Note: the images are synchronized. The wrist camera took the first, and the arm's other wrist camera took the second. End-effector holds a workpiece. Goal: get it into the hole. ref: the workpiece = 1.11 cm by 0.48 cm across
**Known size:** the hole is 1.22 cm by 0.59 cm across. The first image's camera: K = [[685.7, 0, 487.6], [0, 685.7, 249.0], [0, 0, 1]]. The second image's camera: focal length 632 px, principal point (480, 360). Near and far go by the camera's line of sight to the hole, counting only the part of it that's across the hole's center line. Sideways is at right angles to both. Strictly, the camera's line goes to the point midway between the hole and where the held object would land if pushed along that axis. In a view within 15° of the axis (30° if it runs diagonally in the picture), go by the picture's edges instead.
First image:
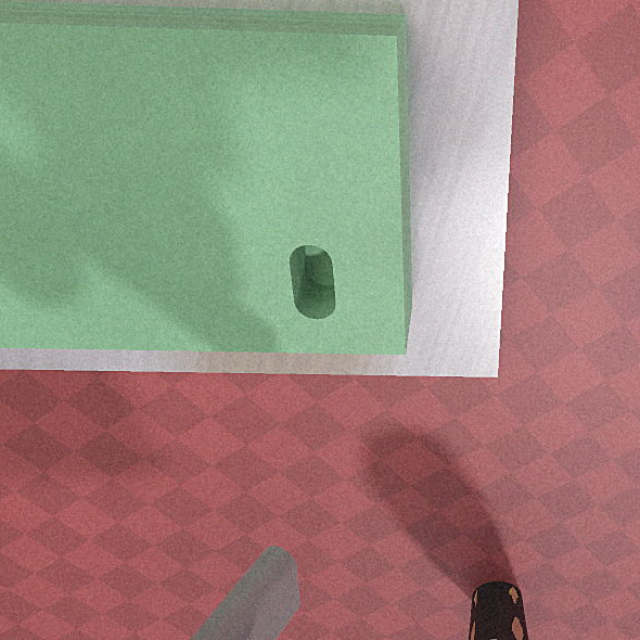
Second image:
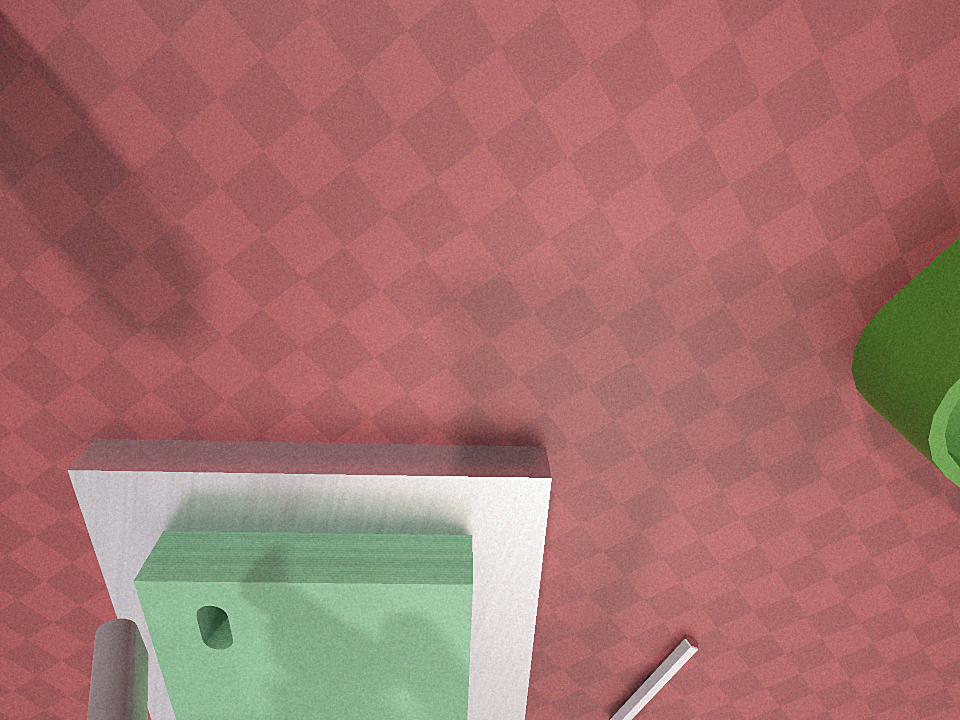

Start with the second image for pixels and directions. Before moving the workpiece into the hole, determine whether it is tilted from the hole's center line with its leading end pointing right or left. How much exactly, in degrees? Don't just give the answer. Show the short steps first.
Leading end at (122, 645)
10 mm back along its center line: (118, 716)
If it were straight, that would be at (82, 718)
The difference has a component of 32.3 px right
At about 8.78 px/mm, that's 32.3 / 8.78 = 3.7 mm
Its back end leans asin(3.7 / 10) = 22° that way, so its leading end points left
So: Left, 22°
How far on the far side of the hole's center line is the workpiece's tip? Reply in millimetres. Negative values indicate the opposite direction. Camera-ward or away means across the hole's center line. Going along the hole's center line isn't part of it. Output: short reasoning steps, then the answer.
The second image: leading end at (122, 645), hole at (214, 628)
The first image: leading end at (282, 578), hole at (313, 283)
Let g be the gap along the axis, d the offset away from the second image's camera, and s the offset to the right in the second image
s ≈ -11.5 mm
In the second image it looks 5.0 mm out along the axis: 0.8 g + 0.59 d + 0.03 s = 5.0
In the first image it looks 36.3 mm out along the axis: 0.57 g - 0.82 d - 0.07 s = 36.3
Solving: g = 25.5 mm, d = -25.5 mm
So: -25.5
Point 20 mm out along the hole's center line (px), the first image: (277, 377)
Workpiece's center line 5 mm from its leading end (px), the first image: (257, 611)
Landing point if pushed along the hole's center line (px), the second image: (195, 514)
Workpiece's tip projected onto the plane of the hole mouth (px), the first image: (321, 432)
